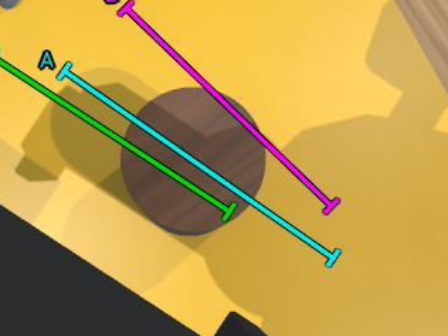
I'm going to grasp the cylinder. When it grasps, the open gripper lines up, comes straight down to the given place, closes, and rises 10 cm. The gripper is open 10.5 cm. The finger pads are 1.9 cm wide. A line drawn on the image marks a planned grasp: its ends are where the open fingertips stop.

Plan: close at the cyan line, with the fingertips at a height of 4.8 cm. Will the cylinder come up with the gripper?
Yes.
